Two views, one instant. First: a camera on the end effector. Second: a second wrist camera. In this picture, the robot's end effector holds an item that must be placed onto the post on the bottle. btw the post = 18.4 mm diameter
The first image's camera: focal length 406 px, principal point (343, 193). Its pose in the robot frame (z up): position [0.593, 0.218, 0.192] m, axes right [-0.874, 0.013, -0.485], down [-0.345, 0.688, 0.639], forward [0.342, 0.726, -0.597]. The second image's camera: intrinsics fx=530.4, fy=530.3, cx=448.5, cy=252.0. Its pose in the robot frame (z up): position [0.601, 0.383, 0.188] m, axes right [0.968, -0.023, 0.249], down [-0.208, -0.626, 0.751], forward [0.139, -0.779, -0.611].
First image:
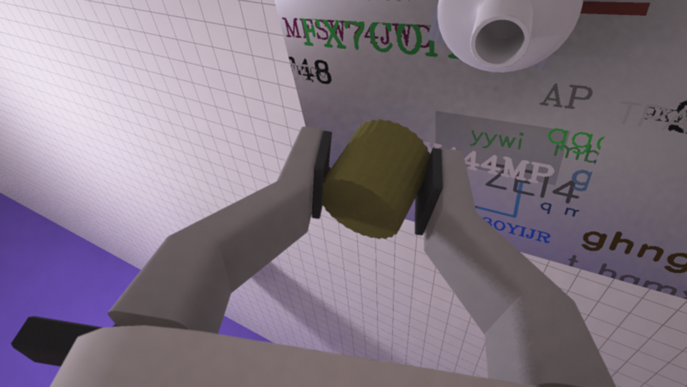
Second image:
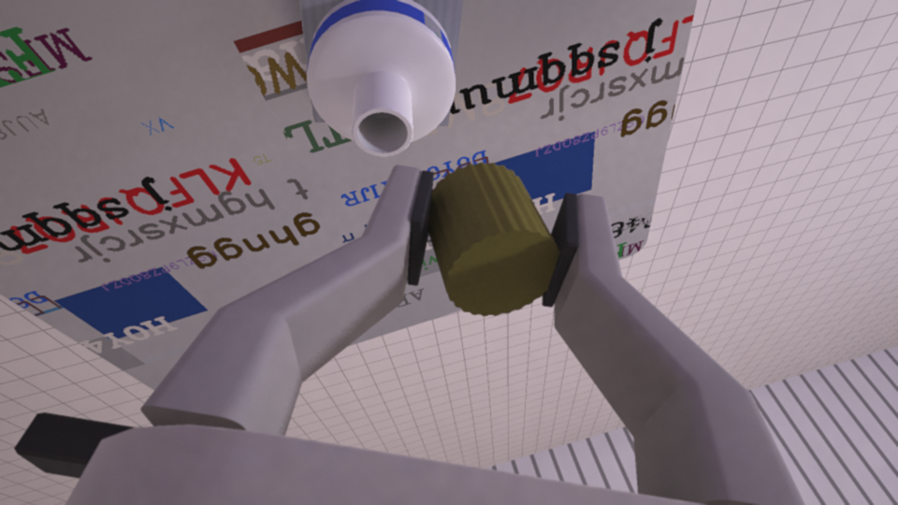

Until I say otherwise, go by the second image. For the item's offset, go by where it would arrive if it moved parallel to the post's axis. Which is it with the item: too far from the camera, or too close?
Too close to the camera, 13 mm.

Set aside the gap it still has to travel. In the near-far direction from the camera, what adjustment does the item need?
Move it farther from the camera.

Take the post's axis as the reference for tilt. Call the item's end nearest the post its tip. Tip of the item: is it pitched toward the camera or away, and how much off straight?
Away, 6°

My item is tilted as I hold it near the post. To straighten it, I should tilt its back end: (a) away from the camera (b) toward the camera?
a

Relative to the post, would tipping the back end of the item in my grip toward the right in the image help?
No
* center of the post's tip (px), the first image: (499, 42)
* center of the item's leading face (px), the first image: (391, 151)
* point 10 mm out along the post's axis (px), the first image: (496, 58)
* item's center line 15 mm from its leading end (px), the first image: (369, 189)
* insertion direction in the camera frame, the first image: [0.33, -0.70, 0.63]
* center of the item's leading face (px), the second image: (475, 206)
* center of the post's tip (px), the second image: (382, 133)
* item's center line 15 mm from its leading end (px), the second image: (493, 250)
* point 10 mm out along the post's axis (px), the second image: (382, 154)
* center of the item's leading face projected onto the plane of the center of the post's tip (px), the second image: (456, 89)
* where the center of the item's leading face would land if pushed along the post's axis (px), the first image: (425, 68)

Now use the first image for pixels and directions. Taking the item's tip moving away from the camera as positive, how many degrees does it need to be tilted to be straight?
7°
